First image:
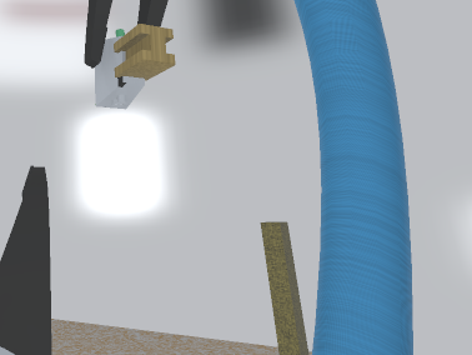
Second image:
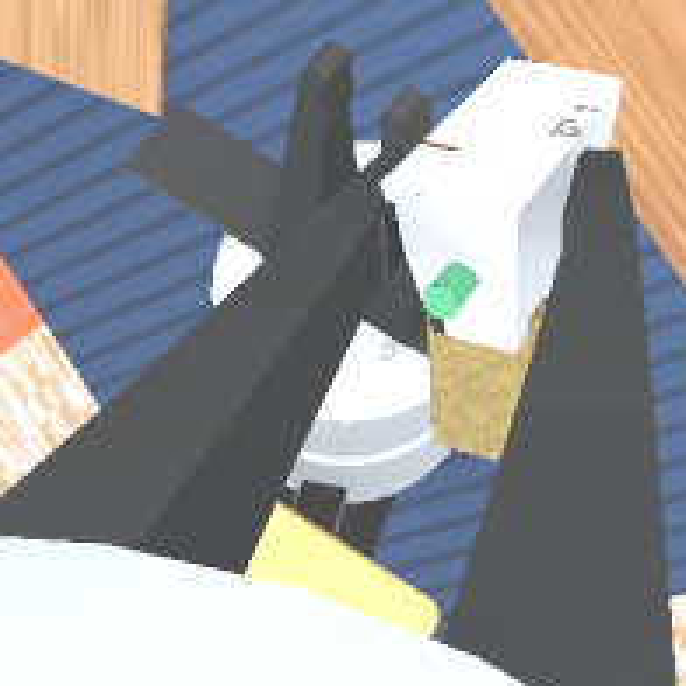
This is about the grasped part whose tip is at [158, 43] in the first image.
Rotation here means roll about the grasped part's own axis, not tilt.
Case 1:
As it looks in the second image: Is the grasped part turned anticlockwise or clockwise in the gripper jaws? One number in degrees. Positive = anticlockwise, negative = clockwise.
-16
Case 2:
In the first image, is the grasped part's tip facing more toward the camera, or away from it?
Toward
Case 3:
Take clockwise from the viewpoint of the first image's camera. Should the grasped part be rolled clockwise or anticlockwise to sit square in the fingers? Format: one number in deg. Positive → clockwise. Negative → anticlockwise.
+16
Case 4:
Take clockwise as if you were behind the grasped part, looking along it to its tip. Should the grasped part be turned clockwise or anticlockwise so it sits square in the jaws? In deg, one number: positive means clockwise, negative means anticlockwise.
-16
